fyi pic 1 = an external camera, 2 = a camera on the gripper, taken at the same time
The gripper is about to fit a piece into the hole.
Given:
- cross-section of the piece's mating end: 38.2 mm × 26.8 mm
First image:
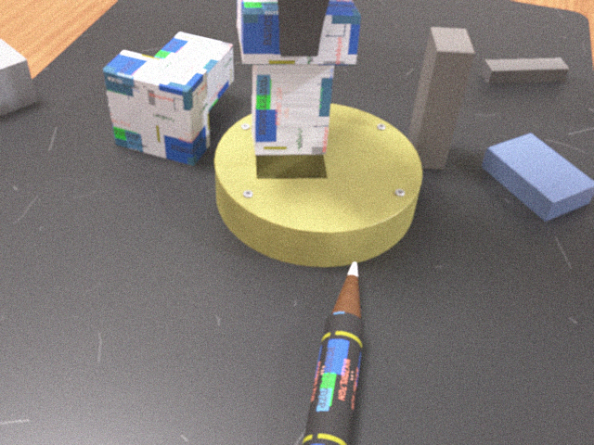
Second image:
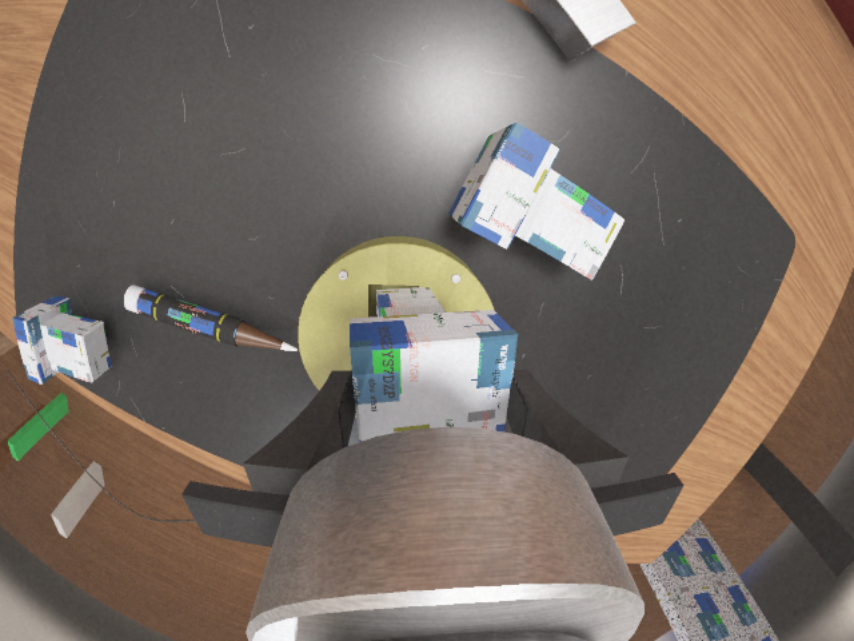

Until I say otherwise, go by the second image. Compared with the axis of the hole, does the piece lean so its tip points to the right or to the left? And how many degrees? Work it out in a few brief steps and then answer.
Tip at (403, 322)
50 mm back along its center line: (420, 369)
If it were straight, that would be at (402, 368)
The difference has a component of 17.8 px to the right
At about 2.47 px/mm, that's 17.8 / 2.47 = 7.2 mm
Its back end leans asin(7.2 / 50) = 8° that way, so its tip points to the left
Answer: 8 degrees left

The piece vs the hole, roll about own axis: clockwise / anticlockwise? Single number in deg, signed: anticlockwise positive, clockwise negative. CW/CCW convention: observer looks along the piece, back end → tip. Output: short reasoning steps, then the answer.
Across its tip, its midline runs from (379, 324) to (425, 321)
Matched to the hole, that would run from (379, 323) to (425, 322)
So it's rolled about 2° anticlockwise
Answer: 2

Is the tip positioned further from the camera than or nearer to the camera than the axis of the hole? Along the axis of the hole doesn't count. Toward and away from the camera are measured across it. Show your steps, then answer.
The second image: tip at (403, 322), hole at (392, 318)
The first image: tip at (287, 143), hole at (290, 163)
Let g be the gap along the axis, d the offset away from the second image's camera, and s the offset to the right in the second image
s ≈ 5.5 mm
In the second image it looks 1.5 mm out along the axis: 0.36 g + 0.93 d - 0.03 s = 1.5
In the first image it looks 10.3 mm out along the axis: 0.78 g + 0.05 d + 0.62 s = 10.3
Solving: g = 8.9 mm, d = -1.7 mm
Answer: Nearer

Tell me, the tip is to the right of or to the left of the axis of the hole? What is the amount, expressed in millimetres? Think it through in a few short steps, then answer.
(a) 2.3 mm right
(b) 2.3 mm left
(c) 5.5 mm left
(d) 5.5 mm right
Tip at (403, 322), hole at (392, 318)
Gap along the axis ≈ 8.9 mm
Pushed straight in, it lands at (403, 316)
Its miss has a component of 10.1 px to the right
Scale that way ≈ 1.82 px/mm
Offset = 10.1 / 1.82 = 5.5 mm
Answer: d
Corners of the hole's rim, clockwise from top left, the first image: (255, 148), (322, 148), (327, 178), (256, 178)
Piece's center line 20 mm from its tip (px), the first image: (289, 110)
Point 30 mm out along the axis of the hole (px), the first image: (293, 117)
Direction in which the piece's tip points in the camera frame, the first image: [-0.05, 0.81, 0.58]
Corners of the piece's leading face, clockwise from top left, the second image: (378, 291), (426, 288), (425, 351), (381, 354)
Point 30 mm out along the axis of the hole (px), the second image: (390, 341)
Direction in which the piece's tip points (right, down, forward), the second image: [-0.20, -0.36, 0.91]
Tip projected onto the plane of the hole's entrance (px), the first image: (287, 156)
